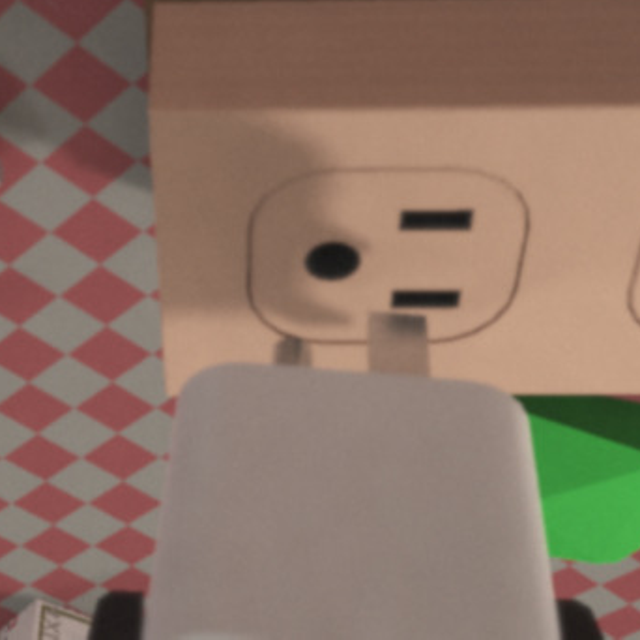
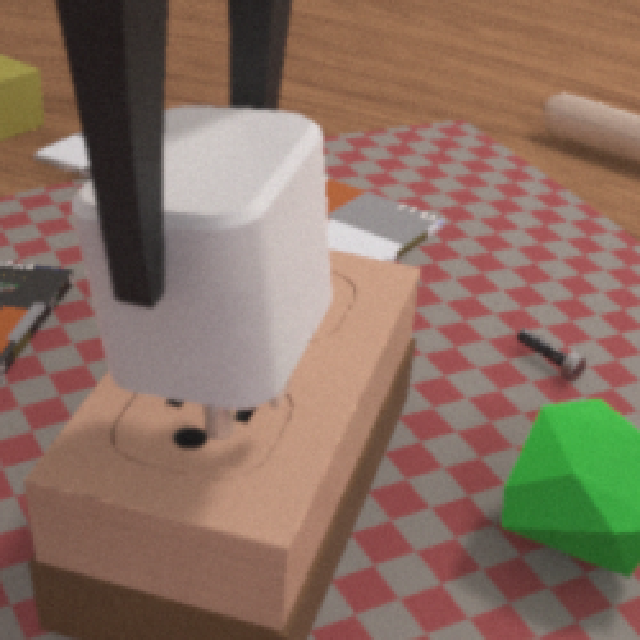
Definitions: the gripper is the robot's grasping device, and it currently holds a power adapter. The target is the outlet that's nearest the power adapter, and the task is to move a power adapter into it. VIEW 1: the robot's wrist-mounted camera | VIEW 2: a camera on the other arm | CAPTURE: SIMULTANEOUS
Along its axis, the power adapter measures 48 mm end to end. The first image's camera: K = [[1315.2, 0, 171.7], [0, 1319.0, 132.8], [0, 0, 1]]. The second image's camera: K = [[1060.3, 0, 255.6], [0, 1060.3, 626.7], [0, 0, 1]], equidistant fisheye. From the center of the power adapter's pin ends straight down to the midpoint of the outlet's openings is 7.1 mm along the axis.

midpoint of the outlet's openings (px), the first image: (384, 261)
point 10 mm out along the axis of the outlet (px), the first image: (394, 329)
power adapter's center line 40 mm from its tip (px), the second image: (205, 202)
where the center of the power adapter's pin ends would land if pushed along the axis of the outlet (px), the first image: (340, 306)
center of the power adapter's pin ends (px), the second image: (234, 410)
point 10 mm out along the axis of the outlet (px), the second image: (202, 372)
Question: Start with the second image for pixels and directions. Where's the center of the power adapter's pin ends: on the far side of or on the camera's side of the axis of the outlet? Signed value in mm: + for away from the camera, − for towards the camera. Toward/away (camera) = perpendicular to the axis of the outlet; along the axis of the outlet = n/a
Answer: -7.0
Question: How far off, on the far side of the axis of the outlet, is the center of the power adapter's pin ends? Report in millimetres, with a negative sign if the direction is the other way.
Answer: -7.0
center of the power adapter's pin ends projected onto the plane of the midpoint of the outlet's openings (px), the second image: (233, 443)
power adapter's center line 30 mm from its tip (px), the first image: (343, 580)
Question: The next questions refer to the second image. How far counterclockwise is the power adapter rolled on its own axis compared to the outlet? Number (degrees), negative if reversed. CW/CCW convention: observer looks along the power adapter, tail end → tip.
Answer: -2
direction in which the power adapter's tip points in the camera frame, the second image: [0.09, 0.61, 0.79]
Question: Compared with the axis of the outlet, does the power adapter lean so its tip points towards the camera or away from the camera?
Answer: away
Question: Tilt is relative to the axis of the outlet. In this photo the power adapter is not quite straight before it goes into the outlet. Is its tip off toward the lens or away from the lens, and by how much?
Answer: Away from the lens, 3°
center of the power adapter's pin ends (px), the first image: (344, 353)
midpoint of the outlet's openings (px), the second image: (203, 418)
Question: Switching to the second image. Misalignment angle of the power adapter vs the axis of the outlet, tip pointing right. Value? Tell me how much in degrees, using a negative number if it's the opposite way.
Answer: 7
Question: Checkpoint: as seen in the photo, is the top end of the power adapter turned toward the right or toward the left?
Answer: left
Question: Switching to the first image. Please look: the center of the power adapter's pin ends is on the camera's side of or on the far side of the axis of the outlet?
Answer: far side
